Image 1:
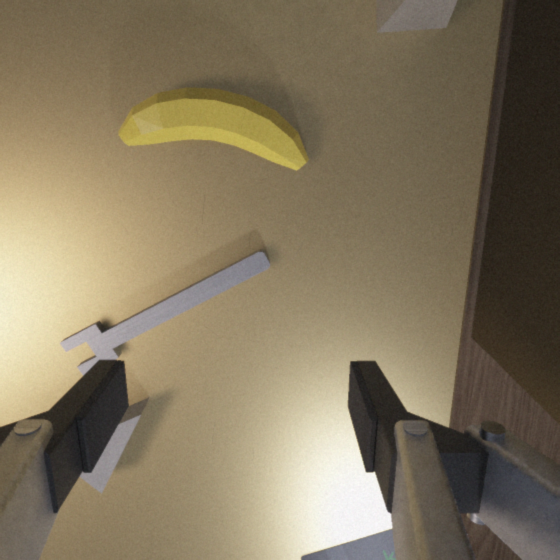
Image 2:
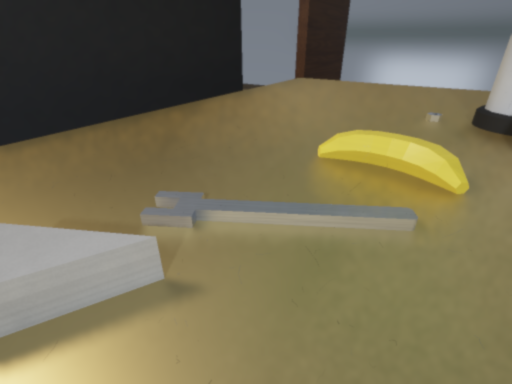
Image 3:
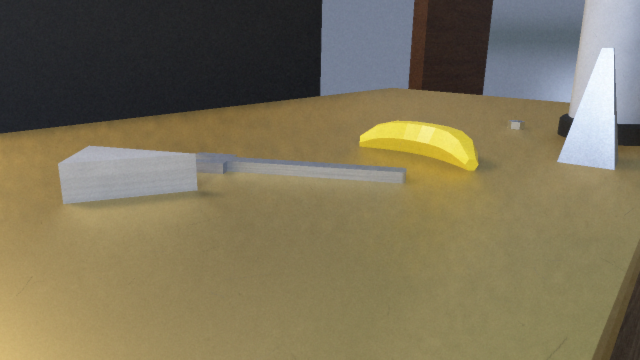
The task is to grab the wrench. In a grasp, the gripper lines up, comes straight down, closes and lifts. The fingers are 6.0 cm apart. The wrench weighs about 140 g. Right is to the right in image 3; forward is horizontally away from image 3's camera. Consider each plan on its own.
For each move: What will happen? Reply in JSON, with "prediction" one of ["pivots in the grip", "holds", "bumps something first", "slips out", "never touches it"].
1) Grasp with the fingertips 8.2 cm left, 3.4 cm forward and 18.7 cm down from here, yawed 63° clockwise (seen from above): {"prediction": "bumps something first"}
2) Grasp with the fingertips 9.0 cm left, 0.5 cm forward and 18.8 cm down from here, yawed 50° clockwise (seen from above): {"prediction": "holds"}
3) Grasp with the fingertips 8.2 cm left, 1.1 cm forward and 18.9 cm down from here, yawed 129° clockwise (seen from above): {"prediction": "bumps something first"}
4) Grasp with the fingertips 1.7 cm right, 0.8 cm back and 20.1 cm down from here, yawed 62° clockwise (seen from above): {"prediction": "bumps something first"}
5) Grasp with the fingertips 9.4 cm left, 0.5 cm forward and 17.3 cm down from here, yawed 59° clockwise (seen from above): {"prediction": "never touches it"}
